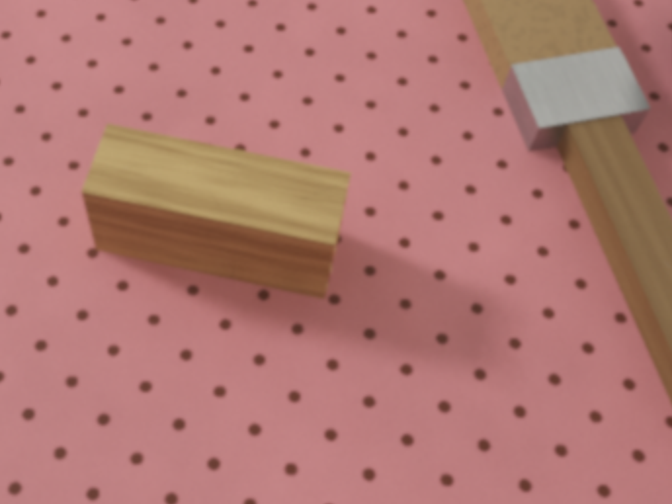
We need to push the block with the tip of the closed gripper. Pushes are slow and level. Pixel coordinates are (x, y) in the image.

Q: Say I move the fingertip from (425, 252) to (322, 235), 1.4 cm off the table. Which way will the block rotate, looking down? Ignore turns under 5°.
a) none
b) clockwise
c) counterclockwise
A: a
